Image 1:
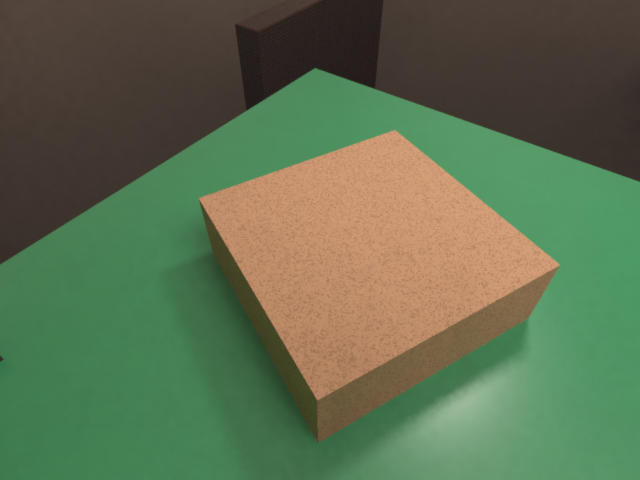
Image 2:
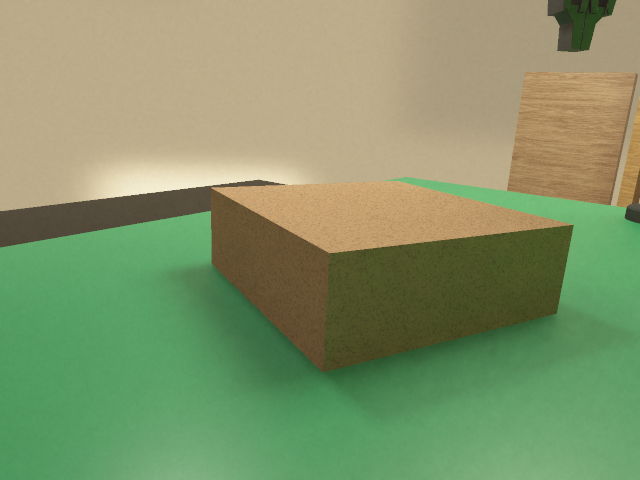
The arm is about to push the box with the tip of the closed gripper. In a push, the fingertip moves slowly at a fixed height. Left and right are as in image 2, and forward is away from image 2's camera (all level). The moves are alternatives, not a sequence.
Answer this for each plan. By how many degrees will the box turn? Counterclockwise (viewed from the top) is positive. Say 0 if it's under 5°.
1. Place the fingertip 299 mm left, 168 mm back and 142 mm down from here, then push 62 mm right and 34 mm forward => 0
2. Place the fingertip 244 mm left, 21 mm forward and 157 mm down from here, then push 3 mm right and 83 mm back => 11
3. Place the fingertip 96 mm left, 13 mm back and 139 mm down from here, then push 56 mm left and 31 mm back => 8
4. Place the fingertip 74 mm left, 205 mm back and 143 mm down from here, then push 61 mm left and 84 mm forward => 11
